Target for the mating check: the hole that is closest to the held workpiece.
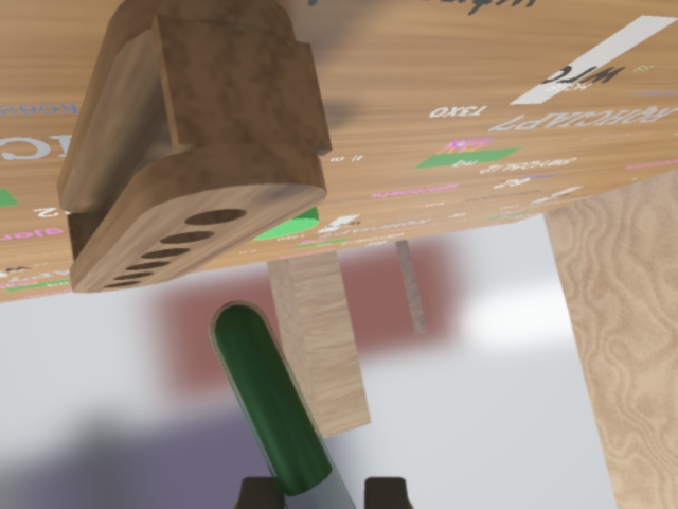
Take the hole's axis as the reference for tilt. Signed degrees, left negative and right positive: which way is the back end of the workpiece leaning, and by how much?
+14°
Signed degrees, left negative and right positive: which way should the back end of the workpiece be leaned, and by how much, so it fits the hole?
-14°
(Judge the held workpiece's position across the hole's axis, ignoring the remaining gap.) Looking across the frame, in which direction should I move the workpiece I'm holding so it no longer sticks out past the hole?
To the right.
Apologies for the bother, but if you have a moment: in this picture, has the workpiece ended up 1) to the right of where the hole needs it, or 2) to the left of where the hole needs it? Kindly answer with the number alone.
2
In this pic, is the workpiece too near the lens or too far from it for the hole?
Too near
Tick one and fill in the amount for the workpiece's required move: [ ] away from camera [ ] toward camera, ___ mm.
Away from camera, 1.8 mm
